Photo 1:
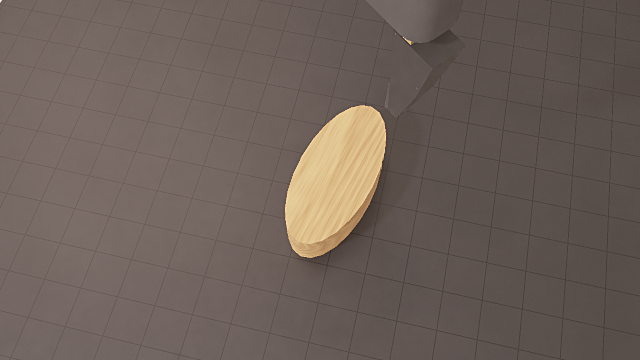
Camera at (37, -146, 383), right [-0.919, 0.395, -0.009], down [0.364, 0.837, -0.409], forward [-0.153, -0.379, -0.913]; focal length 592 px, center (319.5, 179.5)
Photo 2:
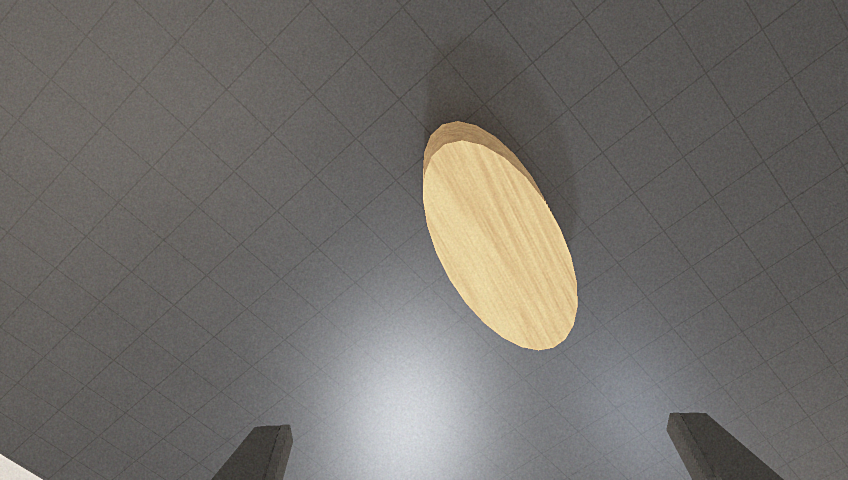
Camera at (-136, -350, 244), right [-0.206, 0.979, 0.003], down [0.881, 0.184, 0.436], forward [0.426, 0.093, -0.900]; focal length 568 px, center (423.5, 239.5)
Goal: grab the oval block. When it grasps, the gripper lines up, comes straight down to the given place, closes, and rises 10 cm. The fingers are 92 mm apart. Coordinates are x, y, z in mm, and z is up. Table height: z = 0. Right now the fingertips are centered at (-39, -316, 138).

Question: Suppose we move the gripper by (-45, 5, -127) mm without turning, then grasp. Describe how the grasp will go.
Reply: A finger catches its edge, and pushes it aside.

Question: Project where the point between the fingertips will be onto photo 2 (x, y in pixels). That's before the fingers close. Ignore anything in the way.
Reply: (490, 123)

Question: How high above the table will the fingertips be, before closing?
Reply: 11 mm

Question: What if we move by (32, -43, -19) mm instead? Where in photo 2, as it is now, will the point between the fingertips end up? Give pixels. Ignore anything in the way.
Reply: (305, 437)

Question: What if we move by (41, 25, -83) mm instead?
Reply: (495, 361)

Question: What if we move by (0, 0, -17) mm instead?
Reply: (473, 381)

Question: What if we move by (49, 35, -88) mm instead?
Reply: (512, 373)
